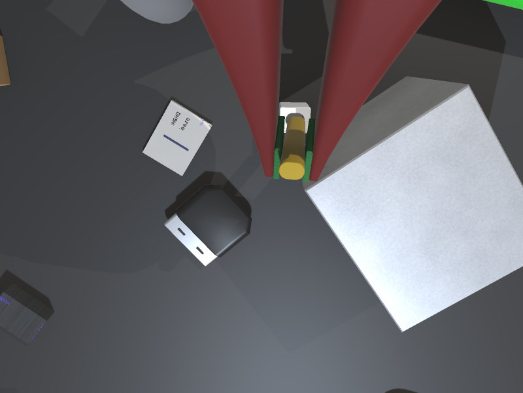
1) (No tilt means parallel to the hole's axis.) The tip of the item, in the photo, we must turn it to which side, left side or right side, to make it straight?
left
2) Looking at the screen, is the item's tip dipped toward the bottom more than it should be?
No
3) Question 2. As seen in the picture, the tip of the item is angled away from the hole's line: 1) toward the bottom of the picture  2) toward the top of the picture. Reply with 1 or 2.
2
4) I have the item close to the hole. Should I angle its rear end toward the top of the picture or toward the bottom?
Top
